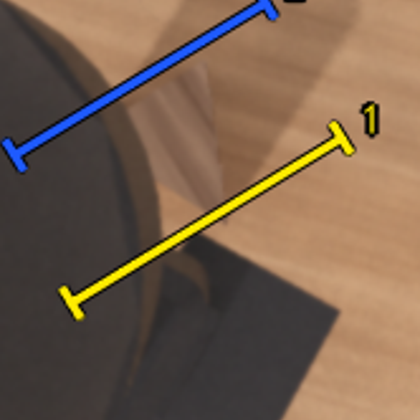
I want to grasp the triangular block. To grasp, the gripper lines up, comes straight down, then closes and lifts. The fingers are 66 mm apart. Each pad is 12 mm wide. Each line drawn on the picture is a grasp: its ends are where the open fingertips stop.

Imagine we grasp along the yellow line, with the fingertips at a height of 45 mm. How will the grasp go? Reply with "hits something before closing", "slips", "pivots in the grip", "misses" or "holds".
misses
